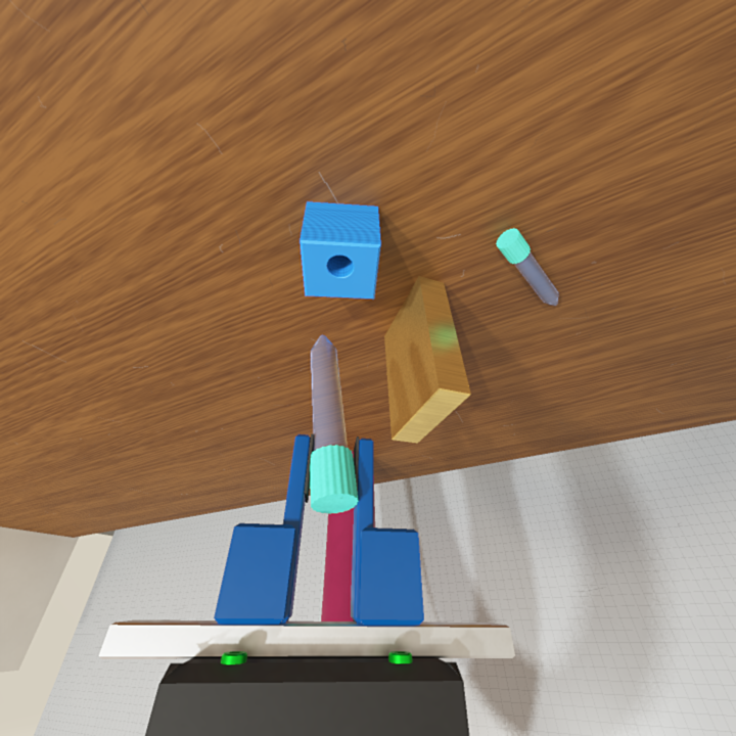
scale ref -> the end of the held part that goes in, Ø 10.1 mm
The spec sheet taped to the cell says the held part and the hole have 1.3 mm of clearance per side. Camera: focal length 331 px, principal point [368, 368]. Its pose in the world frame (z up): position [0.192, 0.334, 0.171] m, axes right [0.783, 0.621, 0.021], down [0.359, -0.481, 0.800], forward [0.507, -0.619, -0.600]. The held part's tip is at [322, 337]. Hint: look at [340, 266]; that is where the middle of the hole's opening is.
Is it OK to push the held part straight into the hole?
Not yet. Swing the held part's rear end 6 degrees left and 8 degrees farther from the camera, pivoting on its tip. Shift the held part 5.7 mm right and 3.3 mm closer to the camera. Then guide it straight in.
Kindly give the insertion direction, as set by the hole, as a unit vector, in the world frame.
[0.00, 0.00, -1.00]
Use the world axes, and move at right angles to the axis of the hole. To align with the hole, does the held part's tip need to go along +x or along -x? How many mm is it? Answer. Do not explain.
+x, 3.2 mm
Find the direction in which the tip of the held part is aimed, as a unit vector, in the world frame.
[-0.02, -0.17, -0.99]
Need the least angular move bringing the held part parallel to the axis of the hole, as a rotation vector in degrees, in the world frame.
[10, -1, 0]
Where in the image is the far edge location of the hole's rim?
[339, 277]
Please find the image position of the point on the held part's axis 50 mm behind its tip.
[330, 443]
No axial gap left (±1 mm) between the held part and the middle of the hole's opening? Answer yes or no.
No
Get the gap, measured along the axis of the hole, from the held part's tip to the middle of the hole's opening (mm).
43.2 mm
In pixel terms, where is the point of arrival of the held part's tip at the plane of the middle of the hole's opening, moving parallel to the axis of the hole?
[328, 271]
